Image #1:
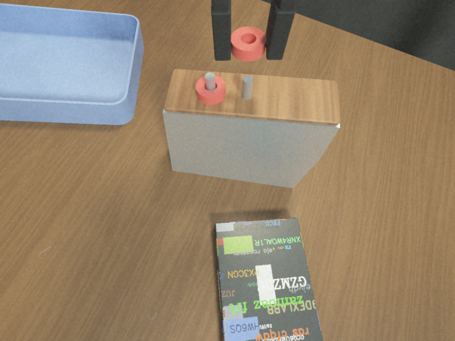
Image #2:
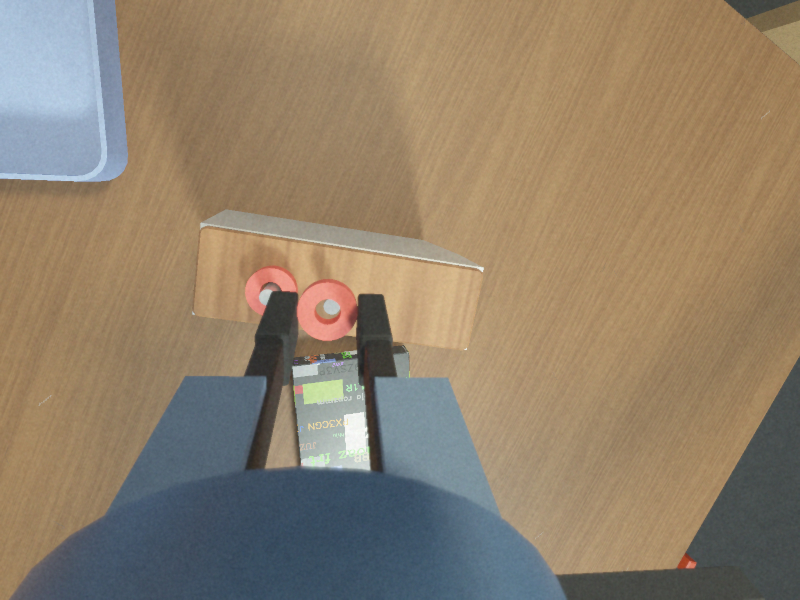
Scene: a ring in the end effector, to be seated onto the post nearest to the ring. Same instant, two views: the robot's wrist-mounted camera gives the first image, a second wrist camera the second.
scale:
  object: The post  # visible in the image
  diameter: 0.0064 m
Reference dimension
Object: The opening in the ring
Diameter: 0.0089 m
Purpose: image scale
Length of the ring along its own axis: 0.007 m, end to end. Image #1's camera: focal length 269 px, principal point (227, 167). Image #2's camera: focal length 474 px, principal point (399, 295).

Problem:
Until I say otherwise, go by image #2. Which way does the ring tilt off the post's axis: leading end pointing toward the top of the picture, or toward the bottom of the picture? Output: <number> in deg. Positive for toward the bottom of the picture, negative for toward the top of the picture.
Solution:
0
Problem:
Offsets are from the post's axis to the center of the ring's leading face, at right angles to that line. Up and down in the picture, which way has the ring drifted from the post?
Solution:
Up
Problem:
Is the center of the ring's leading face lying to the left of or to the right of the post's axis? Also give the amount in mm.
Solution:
1 mm left
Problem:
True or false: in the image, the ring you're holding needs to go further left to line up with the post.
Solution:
False
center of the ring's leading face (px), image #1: (247, 49)
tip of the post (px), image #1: (247, 78)
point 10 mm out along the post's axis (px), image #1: (248, 66)
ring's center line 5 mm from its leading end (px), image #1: (248, 42)
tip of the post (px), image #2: (331, 306)
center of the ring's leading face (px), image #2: (328, 306)
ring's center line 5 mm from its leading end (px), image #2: (327, 310)
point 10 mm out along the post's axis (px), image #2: (331, 312)
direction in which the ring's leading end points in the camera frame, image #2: [-0.12, -0.21, 0.97]
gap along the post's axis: 19 mm
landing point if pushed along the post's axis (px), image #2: (329, 295)
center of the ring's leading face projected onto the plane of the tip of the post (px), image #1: (246, 73)
